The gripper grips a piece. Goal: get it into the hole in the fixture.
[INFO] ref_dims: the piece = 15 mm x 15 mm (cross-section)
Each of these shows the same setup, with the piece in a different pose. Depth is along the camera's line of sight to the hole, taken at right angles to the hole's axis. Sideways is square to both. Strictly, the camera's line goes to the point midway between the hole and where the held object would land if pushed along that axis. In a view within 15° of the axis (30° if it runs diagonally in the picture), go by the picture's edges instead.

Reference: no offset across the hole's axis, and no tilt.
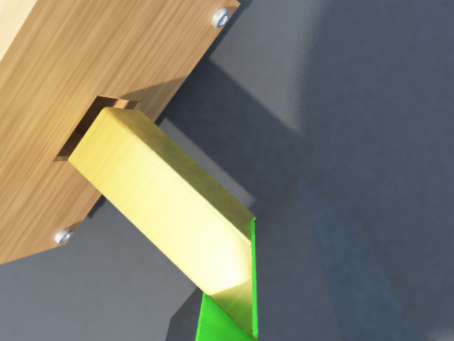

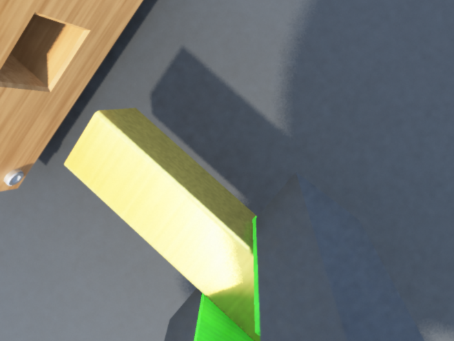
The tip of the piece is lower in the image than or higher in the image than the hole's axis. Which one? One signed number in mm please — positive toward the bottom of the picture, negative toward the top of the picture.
4.3

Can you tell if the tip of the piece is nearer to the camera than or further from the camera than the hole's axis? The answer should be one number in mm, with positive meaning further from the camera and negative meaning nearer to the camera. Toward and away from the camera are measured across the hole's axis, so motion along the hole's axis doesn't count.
4.0

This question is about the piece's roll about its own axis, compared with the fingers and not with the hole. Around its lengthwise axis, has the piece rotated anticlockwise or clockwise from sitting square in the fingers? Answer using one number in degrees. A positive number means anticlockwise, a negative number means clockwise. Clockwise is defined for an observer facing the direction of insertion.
6

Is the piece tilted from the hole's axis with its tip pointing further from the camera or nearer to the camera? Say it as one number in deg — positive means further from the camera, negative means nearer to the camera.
0
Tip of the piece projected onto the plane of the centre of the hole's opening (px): [37, 77]
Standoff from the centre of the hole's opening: 20.1 mm

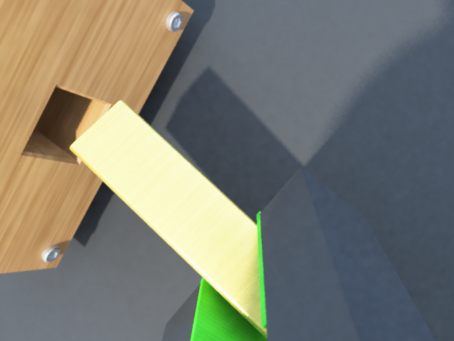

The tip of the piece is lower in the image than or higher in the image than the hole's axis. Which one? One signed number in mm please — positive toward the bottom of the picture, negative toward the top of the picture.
-3.7

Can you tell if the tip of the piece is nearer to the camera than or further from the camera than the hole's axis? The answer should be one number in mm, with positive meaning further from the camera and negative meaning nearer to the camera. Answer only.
-3.5

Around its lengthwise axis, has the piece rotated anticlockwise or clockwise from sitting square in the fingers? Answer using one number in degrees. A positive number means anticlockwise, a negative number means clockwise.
-25

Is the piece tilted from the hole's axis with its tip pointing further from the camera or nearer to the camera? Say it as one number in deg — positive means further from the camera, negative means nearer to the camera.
-13
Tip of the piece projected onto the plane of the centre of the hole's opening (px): [69, 109]
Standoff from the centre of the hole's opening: 12.7 mm
